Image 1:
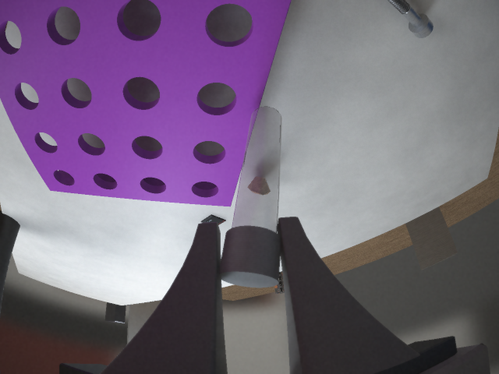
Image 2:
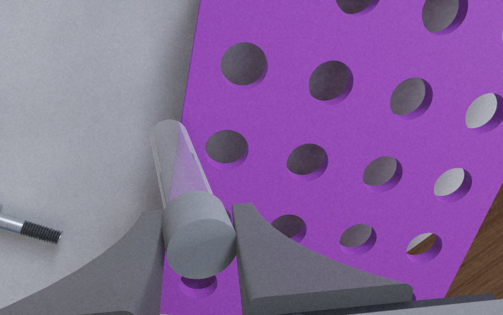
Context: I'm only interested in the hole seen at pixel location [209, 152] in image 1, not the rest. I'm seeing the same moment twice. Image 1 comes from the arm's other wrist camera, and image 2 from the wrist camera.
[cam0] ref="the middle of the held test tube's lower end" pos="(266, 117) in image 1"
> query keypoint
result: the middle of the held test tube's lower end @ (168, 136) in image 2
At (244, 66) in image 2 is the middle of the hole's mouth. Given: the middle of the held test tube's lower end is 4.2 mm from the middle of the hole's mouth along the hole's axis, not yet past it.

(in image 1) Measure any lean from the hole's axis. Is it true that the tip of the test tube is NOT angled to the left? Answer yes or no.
yes
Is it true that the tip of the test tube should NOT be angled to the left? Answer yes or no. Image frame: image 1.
no
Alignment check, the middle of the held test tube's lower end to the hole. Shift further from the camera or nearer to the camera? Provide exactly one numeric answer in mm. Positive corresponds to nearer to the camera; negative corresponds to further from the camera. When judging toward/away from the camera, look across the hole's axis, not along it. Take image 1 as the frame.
-27.0
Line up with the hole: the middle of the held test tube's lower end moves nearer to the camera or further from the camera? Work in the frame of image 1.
further
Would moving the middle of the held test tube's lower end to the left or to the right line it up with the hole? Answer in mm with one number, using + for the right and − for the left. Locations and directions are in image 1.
-30.7
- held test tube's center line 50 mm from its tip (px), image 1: (257, 205)
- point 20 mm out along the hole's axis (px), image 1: (207, 180)
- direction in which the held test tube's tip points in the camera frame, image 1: [0.12, -0.79, 0.60]
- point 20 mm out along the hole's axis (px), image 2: (249, 79)
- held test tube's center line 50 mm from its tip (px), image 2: (187, 197)
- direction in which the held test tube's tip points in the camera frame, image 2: [-0.28, -0.41, 0.87]
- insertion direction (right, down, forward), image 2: [-0.11, -0.42, 0.90]
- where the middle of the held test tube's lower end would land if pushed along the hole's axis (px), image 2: (169, 132)
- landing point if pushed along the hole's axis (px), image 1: (265, 112)
